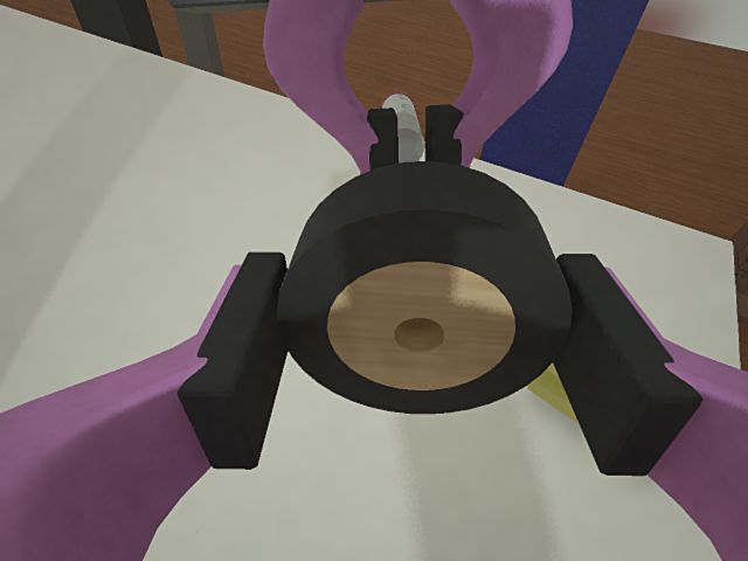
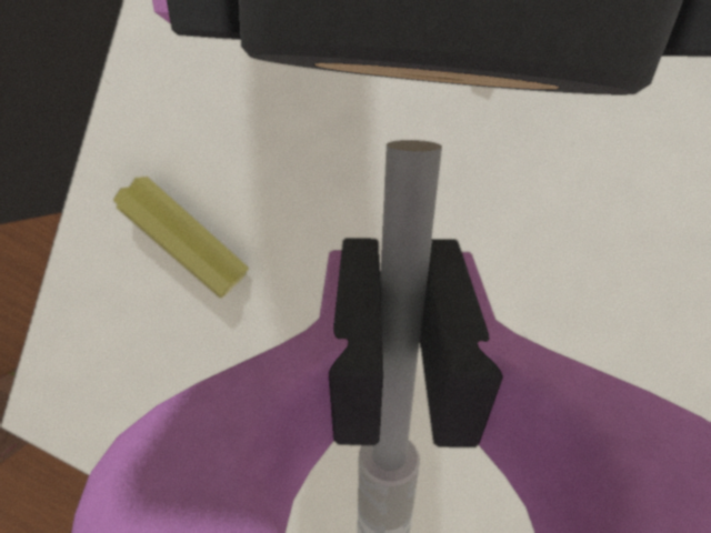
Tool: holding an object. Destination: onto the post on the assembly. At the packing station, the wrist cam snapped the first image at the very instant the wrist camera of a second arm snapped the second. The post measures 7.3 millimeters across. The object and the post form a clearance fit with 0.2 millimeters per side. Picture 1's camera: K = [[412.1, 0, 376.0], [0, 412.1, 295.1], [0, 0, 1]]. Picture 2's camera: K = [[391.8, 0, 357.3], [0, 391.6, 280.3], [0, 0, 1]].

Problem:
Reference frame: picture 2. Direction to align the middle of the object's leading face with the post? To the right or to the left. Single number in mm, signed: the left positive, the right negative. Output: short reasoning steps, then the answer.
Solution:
Leading end at (432, 77), post at (414, 145)
Gap along the axis ≈ 7.9 mm
Pushed straight on, it lands at (425, 145)
Its miss has a component of 11.9 px to the right
Scale that way ≈ 7.79 px/mm
Offset = 11.9 / 7.79 = 1.5 mm
Answer: +1.5
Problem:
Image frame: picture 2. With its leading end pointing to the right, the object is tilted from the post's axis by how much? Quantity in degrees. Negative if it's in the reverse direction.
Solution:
-4
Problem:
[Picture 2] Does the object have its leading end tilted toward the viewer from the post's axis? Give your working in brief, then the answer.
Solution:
If it were straight, the object would be seen about 87° from end-on
It's seen about 92° from end-on
Its rear end leans 92 - 87 = 5° away from the viewer, so its leading end points toward the viewer
Answer: yes
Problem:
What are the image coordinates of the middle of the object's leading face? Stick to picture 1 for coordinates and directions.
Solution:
(418, 276)
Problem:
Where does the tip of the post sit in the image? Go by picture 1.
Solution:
(423, 254)
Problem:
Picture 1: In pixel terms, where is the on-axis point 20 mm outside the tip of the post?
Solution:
(435, 322)
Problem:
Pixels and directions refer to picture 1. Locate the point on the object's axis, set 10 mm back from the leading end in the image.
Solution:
(419, 316)
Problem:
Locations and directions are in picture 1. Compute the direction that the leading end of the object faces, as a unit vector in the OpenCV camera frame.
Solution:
[0.07, -0.67, 0.74]
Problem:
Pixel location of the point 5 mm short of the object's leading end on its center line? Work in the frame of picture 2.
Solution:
(440, 27)
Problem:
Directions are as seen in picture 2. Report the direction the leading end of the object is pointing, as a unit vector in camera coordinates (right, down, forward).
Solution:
[-0.09, 0.89, 0.44]
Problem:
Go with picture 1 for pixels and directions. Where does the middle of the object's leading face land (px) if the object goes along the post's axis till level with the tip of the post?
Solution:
(415, 253)
